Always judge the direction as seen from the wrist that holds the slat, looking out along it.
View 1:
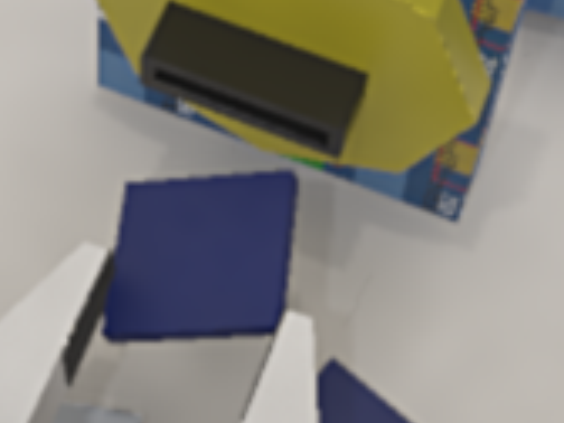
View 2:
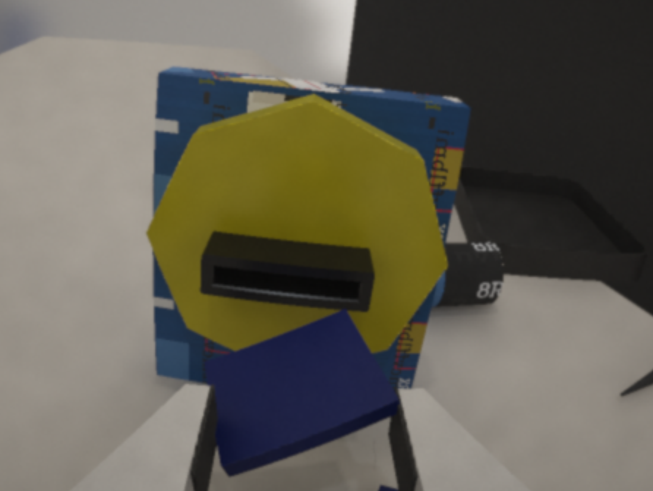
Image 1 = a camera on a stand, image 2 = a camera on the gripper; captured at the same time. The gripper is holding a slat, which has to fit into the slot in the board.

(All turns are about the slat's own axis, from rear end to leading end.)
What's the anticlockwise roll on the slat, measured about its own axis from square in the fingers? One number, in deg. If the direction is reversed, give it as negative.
18.5
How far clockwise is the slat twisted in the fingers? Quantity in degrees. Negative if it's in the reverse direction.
-18.5
